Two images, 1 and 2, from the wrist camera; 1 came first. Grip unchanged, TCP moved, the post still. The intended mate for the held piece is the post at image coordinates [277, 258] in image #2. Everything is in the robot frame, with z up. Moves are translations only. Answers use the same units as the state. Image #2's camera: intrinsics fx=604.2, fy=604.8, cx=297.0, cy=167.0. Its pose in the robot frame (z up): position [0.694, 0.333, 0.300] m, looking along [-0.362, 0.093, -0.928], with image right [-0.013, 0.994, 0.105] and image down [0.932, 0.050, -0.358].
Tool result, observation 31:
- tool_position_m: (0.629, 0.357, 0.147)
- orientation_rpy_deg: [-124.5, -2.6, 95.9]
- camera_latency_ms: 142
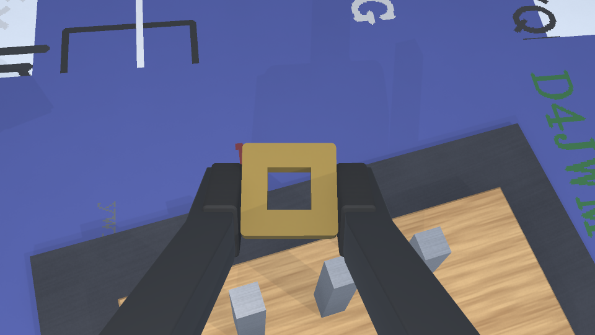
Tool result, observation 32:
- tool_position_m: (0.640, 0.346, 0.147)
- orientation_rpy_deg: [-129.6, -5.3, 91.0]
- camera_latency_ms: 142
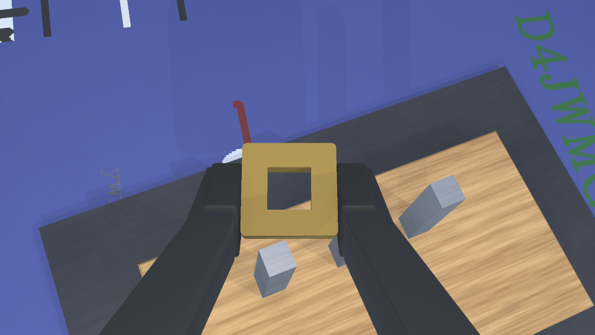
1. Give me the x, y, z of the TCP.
(0.640, 0.346, 0.147)
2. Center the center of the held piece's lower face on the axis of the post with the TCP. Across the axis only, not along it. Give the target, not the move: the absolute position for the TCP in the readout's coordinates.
(0.644, 0.348, 0.147)
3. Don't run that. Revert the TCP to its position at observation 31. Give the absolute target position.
(0.629, 0.357, 0.147)
